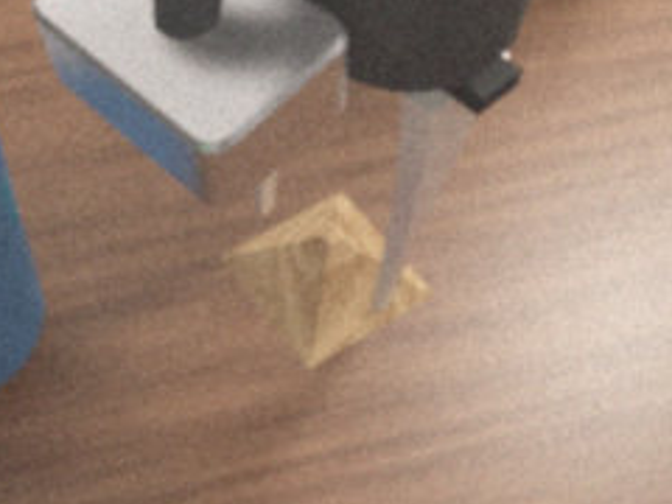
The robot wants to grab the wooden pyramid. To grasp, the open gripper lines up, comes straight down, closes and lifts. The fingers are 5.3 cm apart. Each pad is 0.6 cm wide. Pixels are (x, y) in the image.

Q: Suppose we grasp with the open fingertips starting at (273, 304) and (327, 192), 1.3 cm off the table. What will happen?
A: It slips out of the fingers as they lift.
